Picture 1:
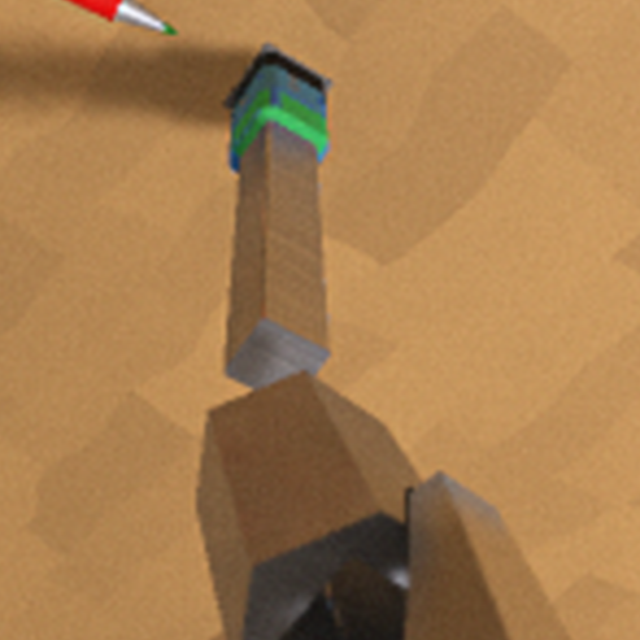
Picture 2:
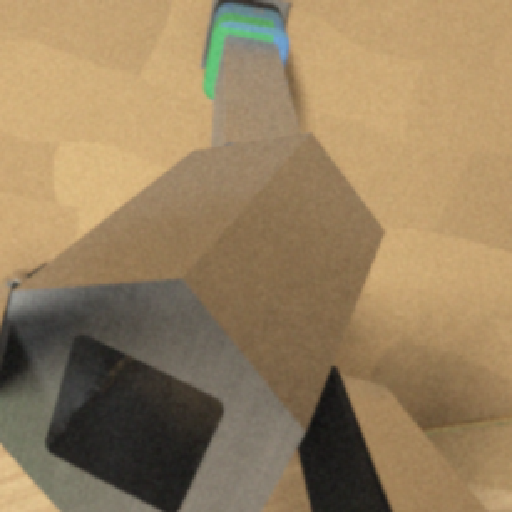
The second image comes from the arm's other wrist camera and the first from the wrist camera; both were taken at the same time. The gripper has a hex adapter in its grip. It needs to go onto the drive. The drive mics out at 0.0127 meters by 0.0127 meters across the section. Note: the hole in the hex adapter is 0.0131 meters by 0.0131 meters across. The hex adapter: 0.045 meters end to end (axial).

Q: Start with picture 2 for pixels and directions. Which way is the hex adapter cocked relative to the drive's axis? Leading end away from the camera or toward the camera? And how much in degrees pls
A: 6 degrees away
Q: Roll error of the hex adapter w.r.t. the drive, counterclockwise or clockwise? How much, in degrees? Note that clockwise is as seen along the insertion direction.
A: 7 degrees clockwise
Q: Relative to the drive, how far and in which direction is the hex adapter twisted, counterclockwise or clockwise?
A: It's twisted 7° clockwise.
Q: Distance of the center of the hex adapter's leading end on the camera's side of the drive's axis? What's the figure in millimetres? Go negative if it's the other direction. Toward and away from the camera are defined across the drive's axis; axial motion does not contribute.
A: 2.0
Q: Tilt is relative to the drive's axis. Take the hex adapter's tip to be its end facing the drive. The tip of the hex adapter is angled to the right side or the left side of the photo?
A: It is angled to the right side.
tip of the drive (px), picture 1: [276, 363]
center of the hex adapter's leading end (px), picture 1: [289, 463]
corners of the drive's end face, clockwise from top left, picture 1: [263, 316], [332, 352], [289, 408], [220, 373]
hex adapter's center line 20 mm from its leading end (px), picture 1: [315, 525]
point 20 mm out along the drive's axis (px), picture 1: [276, 439]
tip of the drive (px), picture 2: [256, 189]
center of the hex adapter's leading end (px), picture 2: [265, 241]
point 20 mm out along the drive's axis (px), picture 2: [260, 243]
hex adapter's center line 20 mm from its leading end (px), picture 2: [219, 304]
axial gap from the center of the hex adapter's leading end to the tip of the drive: 24.2 mm
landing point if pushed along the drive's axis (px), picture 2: [259, 176]
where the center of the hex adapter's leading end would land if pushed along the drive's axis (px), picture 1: [288, 369]
